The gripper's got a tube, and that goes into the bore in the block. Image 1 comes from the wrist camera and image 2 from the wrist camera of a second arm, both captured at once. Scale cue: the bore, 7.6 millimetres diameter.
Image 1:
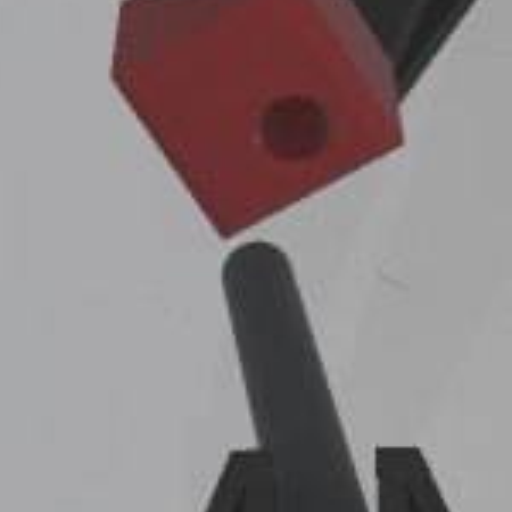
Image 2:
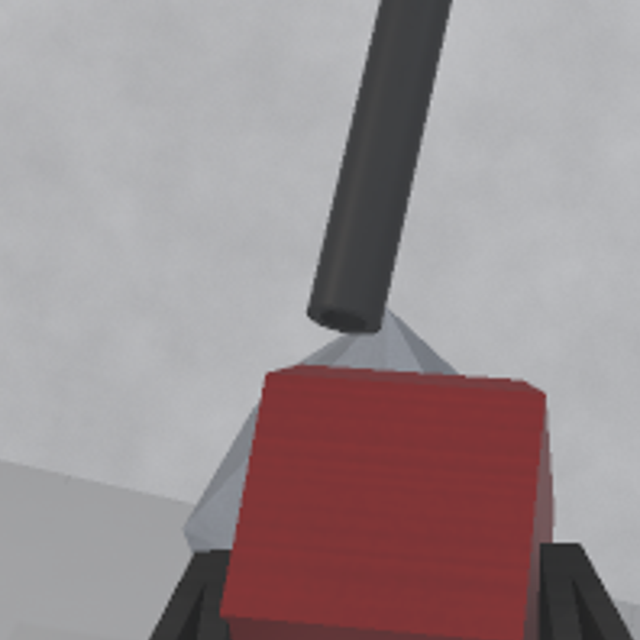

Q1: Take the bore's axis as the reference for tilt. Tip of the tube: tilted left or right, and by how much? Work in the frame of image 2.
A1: Left by 3°
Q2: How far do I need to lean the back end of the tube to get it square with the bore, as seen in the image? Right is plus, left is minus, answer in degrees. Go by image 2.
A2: -3°
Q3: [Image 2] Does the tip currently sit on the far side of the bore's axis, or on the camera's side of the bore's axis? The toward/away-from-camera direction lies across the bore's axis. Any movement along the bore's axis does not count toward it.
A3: far side
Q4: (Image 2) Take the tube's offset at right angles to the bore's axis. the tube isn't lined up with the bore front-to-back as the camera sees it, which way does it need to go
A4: forward, toward the camera
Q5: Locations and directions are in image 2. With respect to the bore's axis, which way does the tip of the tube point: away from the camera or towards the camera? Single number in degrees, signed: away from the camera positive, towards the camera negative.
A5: 10
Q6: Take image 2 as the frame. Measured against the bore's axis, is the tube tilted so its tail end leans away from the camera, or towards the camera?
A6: towards
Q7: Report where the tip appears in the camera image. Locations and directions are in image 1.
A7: (257, 275)
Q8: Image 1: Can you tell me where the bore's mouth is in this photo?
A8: (294, 131)
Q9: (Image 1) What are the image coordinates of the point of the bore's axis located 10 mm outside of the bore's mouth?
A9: (296, 176)
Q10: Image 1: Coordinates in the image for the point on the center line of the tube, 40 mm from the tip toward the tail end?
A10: (306, 460)
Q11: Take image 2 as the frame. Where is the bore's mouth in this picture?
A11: (382, 406)
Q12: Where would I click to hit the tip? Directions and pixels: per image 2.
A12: (343, 320)
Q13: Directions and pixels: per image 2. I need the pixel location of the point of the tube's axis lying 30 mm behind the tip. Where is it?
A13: (407, 37)
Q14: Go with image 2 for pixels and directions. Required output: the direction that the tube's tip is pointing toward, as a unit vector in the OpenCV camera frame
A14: [-0.20, 0.88, -0.43]
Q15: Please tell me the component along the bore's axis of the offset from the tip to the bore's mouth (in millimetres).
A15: 12.5 mm
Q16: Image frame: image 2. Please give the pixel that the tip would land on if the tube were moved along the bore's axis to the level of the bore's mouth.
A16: (322, 444)
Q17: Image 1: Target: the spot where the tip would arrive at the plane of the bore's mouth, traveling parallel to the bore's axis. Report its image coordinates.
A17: (256, 213)
